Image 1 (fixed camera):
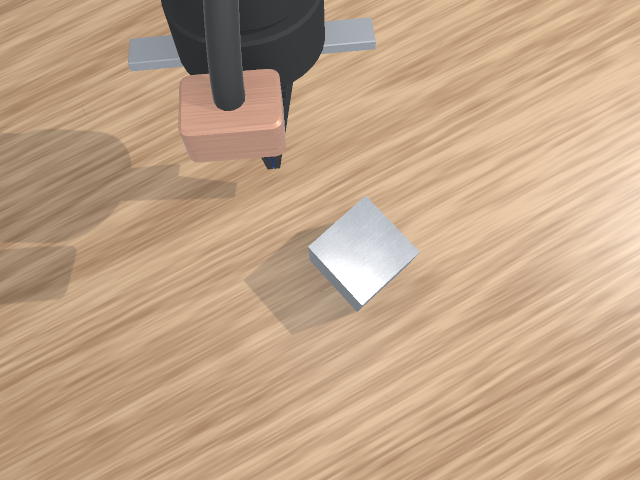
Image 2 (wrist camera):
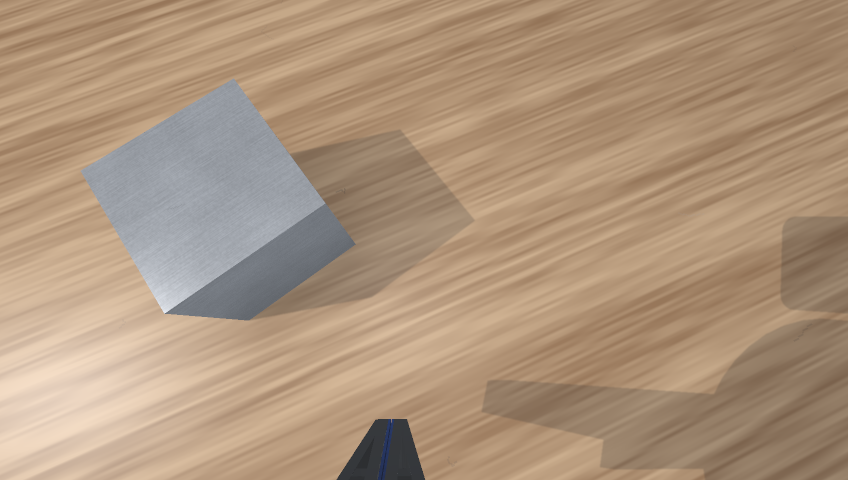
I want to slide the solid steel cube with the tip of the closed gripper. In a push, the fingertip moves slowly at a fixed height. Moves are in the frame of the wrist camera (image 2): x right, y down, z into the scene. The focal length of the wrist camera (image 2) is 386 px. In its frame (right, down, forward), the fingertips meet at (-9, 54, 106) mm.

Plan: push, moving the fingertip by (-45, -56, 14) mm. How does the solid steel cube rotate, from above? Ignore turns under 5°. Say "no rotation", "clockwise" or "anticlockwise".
no rotation

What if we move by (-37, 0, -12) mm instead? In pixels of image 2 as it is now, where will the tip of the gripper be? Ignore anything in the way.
(235, 462)
